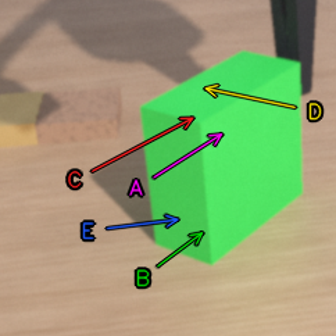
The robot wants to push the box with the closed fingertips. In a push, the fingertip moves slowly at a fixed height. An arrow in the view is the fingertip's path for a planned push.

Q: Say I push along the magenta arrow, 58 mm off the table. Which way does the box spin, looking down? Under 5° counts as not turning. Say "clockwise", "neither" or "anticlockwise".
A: anticlockwise

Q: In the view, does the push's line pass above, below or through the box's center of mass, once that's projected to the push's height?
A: Below it

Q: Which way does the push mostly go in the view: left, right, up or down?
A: right

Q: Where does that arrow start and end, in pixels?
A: From (153, 177) to (221, 134)
